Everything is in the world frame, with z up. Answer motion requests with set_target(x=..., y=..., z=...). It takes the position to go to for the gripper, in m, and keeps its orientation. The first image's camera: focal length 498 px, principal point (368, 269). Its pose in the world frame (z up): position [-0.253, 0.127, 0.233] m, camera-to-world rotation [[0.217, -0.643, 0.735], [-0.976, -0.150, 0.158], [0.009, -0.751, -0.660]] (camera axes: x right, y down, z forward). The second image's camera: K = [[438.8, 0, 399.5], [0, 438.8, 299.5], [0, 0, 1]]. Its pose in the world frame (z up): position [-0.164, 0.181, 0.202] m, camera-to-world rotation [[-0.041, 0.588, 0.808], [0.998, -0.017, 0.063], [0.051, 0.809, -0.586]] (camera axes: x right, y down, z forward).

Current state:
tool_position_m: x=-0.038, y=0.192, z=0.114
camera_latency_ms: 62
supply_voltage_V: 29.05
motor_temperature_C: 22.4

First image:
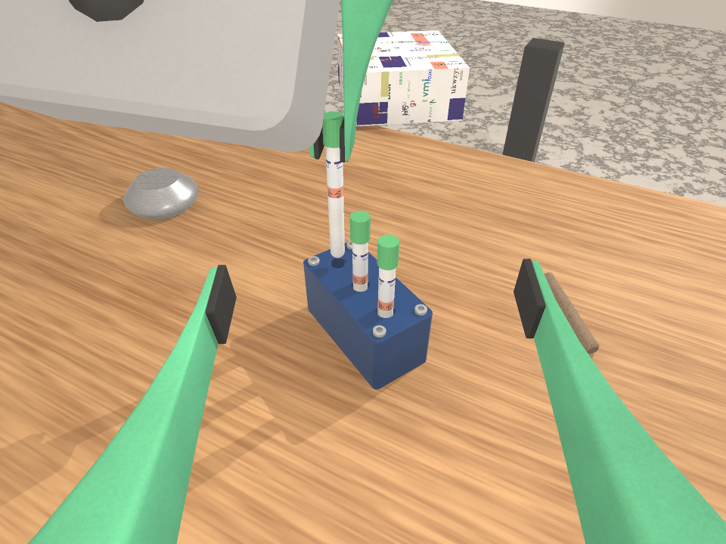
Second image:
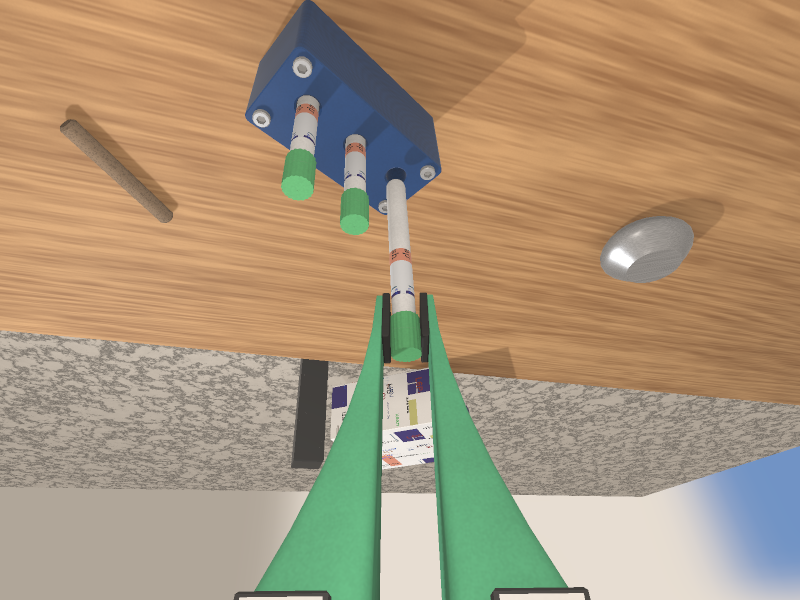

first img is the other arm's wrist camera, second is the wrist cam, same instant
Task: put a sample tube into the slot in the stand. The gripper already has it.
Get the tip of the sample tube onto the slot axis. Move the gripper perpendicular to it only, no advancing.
set_target(x=-0.036, y=0.193, z=0.114)
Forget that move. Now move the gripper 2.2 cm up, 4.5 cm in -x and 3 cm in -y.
set_target(x=-0.083, y=0.162, z=0.136)
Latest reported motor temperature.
22.4 C
